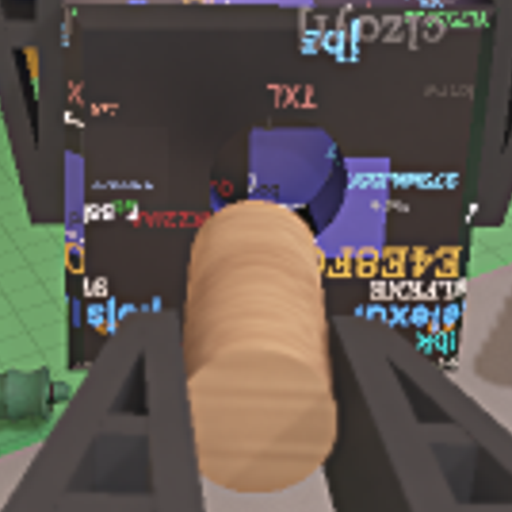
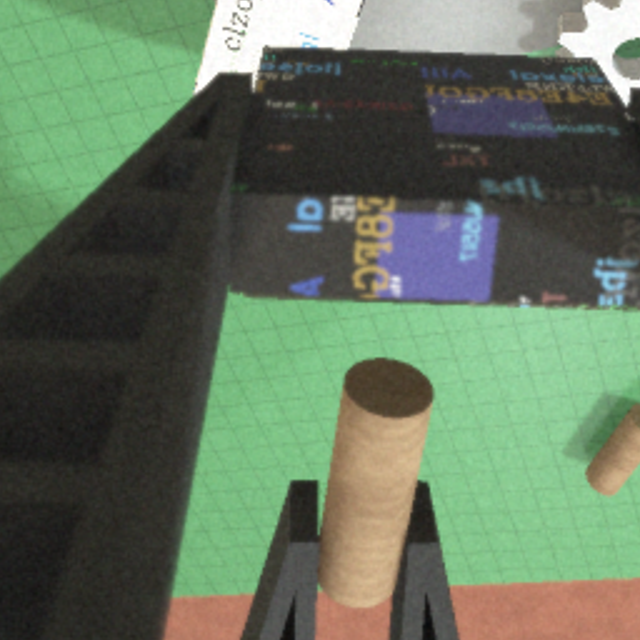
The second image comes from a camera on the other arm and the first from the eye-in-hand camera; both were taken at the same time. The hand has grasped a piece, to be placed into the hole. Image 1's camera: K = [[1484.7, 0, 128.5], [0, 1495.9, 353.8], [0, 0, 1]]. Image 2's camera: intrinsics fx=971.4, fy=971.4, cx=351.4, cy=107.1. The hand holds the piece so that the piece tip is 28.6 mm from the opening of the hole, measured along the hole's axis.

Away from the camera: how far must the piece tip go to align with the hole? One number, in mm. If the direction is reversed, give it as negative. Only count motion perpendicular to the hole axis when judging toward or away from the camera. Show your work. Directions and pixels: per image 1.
Image 1: leading end at [253, 261], hole at [278, 184]
Image 2: leading end at [388, 386], hole at [440, 223]
Let g be the gap along the axis, d the offset away from image 1's camera, and s the offset to the right in image 1
s ≈ -5.3 mm
In image 1 it looks 7.1 mm out along the axis: 0.34 g + 0.94 d + 0.04 s = 7.1
In image 2 it looks 25.6 mm out along the axis: 0.87 g - 0.49 d + 0.09 s = 25.6
Solving: g = 28.5 mm, d = -2.5 mm
Answer: 2.5
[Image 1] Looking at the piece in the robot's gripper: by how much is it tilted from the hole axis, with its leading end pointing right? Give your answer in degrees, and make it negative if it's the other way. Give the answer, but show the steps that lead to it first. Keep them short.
Leading end at [253, 261]
30 mm back along its center line: [255, 378]
If it were straight, that would be at [283, 382]
The difference has a component of 25.8 px left
At about 10.8 px/mm, that's 25.8 / 10.8 = 2.4 mm
Its rear end leans asin(2.4 / 30) = 5° that way, so its leading end points right
Answer: 5
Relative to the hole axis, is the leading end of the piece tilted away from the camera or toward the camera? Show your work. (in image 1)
If it were straight, the piece would be seen about 22° from end-on
It's seen about 21° from end-on
Its rear end leans 22 - 21 = 1° toward the camera, so its leading end points away from the camera
Answer: away
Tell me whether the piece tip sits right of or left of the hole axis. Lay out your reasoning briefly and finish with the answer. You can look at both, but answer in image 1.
Leading end at [253, 261], hole at [278, 184]
Gap along the axis ≈ 28.6 mm
Pushed straight in, it lands at [233, 177]
Its miss has a component of 41.3 px left
Scale that way ≈ 7.82 px/mm
Offset = 41.3 / 7.82 = 5.3 mm
Answer: left
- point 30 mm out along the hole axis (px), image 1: [307, 273]
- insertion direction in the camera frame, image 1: [-0.01, -0.43, 0.90]
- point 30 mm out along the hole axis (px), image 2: [425, 391]
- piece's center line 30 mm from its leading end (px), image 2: [362, 532]
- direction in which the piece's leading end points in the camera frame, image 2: [0.13, -0.91, -0.38]
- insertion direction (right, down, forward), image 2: [0.04, -0.92, -0.40]
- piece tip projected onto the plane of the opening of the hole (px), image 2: [400, 225]
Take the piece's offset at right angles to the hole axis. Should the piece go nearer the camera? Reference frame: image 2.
No
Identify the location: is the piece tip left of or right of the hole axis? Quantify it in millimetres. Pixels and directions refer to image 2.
left, 5.7 mm
